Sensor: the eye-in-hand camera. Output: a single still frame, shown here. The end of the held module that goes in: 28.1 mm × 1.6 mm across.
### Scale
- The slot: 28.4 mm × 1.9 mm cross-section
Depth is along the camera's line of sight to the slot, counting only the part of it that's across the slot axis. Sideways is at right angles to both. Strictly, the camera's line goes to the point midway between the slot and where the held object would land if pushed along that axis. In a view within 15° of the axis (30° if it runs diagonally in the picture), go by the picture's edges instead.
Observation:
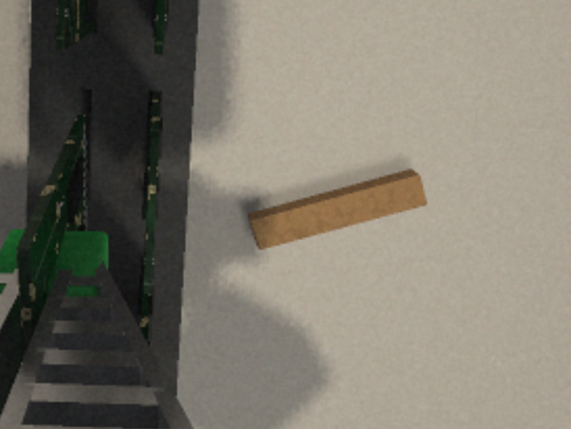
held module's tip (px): (82, 177)
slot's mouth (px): (85, 145)
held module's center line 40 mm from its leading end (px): (41, 307)
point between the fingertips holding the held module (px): (59, 253)
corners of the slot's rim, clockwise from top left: (83, 89), (91, 89), (87, 200), (80, 199)
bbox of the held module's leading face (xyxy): [77, 113, 87, 238]
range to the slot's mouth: 14.1 cm
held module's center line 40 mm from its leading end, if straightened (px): (43, 277)
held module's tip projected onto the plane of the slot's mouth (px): (95, 146)

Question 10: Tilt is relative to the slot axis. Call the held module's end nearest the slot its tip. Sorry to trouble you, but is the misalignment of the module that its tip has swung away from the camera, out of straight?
No

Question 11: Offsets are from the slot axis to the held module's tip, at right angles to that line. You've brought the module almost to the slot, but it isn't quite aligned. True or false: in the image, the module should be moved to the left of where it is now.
True

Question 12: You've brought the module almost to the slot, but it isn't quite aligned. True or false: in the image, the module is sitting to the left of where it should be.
False
